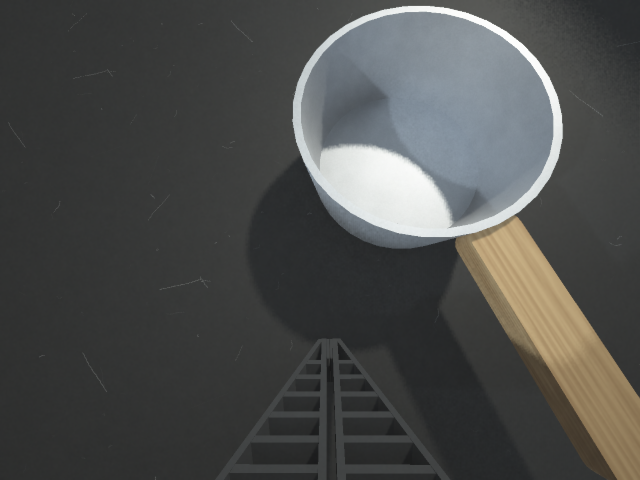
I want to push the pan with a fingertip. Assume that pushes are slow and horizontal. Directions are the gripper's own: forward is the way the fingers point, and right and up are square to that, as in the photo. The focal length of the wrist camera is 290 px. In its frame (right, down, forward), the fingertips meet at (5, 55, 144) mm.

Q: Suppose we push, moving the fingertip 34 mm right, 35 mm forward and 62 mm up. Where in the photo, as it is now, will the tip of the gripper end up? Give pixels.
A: (388, 212)

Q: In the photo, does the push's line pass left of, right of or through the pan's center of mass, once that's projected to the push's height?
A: Through it

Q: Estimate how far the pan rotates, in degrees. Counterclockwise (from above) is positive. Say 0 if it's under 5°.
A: 0
